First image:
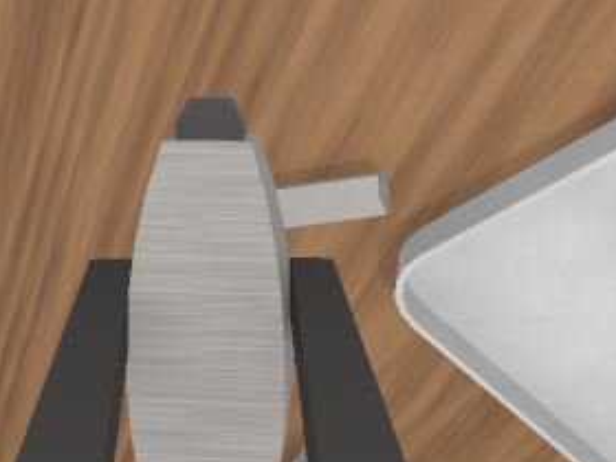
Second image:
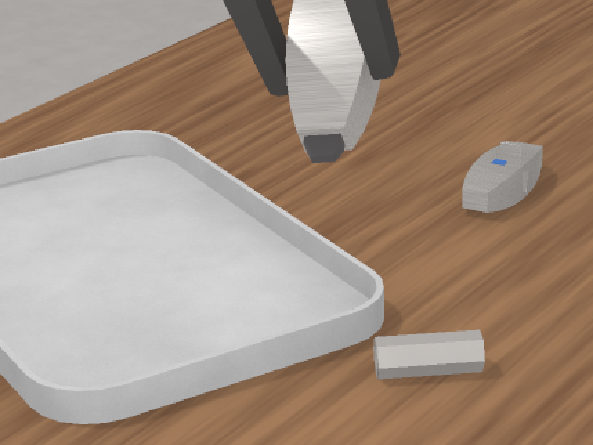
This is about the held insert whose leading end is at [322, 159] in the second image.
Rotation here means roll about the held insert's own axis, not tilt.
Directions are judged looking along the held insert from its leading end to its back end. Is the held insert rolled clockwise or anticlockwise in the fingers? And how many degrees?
Clockwise, 9°
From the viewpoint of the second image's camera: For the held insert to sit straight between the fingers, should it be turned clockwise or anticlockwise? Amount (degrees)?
Anticlockwise, 9°
